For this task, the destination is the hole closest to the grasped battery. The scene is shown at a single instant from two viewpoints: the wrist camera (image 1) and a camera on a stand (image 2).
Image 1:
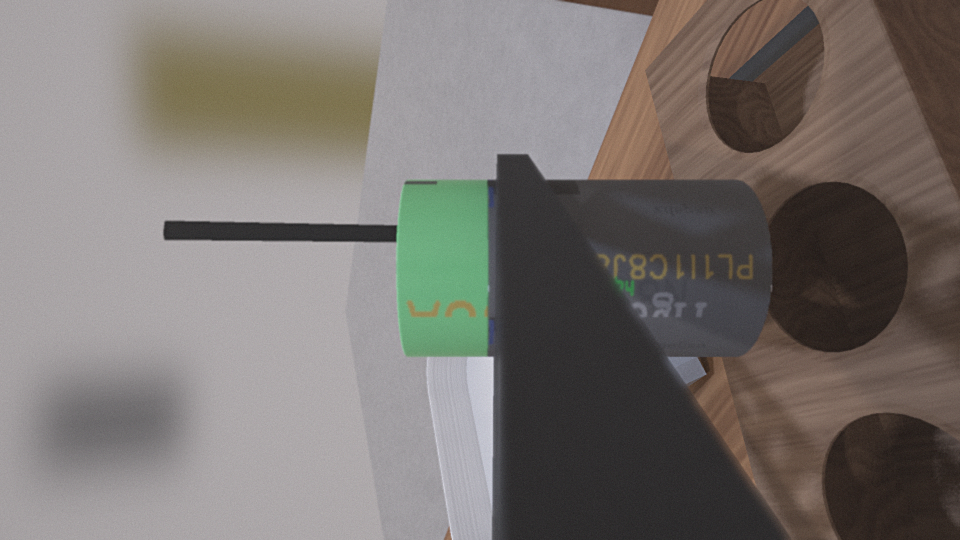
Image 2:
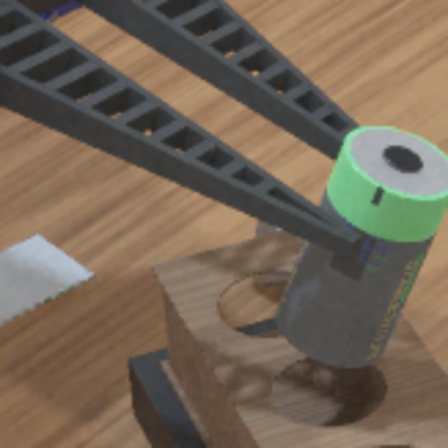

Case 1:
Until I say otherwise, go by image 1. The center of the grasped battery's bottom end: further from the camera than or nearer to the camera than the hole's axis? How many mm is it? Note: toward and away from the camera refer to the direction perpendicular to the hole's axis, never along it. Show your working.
Image 1: leading end at [732, 268], hole at [820, 267]
Image 2: leading end at [330, 330], hole at [329, 387]
Let g be the gap along the axis, d the offset away from image 1's camera, and s the offset downward in image 1
s ≈ 0.1 mm
In image 1 it looks 14.3 mm out along the axis: 0.65 g + 0.76 d = 14.3
In image 2 it looks 1.1 mm across the axis (right is positive): 1.0 d + 0.01 s = 1.1
Solving: g = 20.7 mm, d = 1.1 mm
Final answer: 1.1 mm further
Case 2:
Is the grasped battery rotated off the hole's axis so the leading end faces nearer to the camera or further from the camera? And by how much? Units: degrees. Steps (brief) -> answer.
If it were straight, the grasped battery would be seen about 47° from end-on
It's seen about 68° from end-on
Its tail end leans 68 - 47 = 21° further from the camera, so its leading end points nearer to the camera
Final answer: 21 deg nearer
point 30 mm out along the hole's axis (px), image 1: [696, 267]
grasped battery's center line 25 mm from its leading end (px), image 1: [599, 268]
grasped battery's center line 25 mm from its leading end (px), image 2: [358, 262]
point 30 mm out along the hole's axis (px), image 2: [324, 304]
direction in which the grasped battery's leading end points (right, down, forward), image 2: [-0.36, 0.79, 0.49]
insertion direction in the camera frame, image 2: [0.00, 0.84, 0.55]
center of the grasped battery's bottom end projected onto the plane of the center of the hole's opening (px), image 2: [333, 387]
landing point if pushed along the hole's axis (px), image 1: [815, 267]
